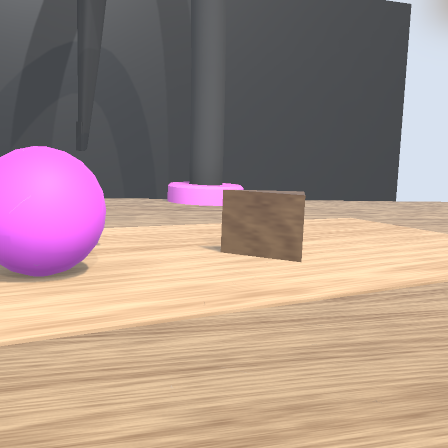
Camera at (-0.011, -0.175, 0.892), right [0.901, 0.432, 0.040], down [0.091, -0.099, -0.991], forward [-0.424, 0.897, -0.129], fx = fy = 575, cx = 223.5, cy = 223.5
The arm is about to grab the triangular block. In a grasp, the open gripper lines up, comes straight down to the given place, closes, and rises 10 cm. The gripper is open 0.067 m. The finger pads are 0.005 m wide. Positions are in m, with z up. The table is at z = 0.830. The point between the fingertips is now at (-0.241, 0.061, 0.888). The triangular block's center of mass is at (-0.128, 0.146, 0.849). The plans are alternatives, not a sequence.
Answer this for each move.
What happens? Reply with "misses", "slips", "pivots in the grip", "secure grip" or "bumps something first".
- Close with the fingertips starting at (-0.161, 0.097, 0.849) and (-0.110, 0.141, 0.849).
bumps something first
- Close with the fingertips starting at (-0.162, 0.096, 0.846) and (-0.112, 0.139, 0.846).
bumps something first
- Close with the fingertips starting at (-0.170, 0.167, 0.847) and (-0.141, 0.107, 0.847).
secure grip
